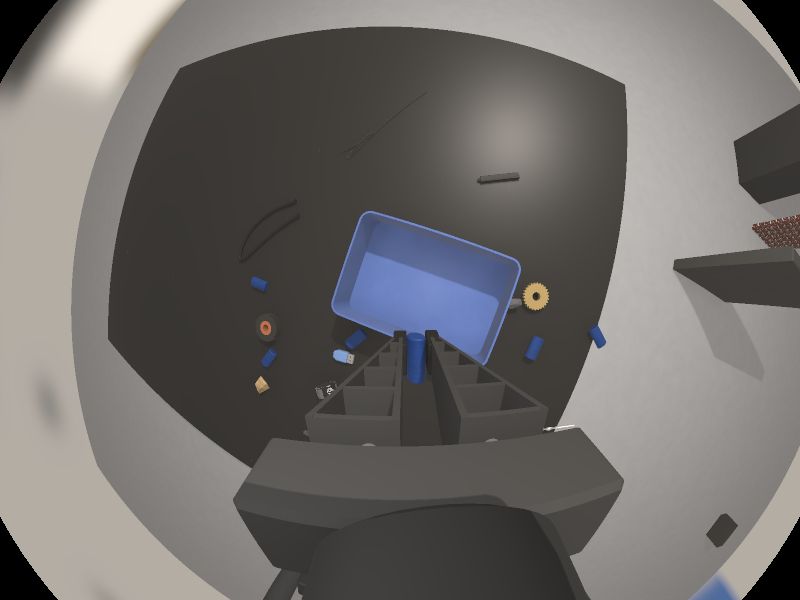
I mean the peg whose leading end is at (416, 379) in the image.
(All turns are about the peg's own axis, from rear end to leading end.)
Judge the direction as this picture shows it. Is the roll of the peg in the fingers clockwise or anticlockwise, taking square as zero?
anticlockwise
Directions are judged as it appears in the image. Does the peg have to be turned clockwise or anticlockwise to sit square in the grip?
clockwise
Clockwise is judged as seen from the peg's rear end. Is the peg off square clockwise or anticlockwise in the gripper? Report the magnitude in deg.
anticlockwise, 19°
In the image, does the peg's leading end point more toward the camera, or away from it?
away
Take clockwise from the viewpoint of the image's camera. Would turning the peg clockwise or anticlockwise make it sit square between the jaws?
clockwise
